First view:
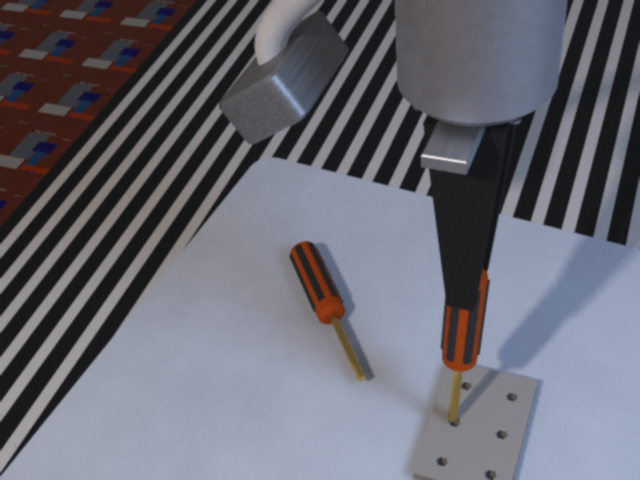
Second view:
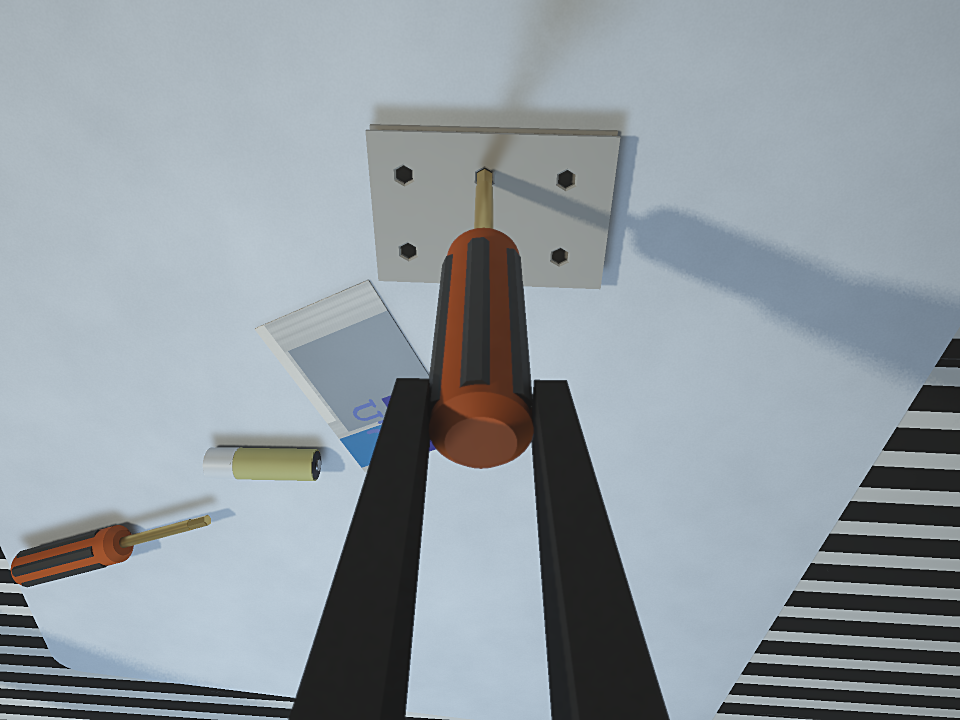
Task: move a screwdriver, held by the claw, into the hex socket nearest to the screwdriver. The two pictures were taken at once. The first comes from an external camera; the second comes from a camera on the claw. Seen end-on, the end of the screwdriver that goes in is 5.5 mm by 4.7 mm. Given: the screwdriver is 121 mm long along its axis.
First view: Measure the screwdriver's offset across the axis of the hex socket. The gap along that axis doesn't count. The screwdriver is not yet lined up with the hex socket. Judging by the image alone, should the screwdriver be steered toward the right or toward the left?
Toward the right
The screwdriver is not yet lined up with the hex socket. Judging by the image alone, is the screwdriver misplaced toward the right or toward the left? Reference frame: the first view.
Toward the left
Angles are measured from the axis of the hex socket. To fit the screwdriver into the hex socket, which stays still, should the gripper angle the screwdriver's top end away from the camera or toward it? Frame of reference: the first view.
Angle the top end 2 degrees toward the camera.
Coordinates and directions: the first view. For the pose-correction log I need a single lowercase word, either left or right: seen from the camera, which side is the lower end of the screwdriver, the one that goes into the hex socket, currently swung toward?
left
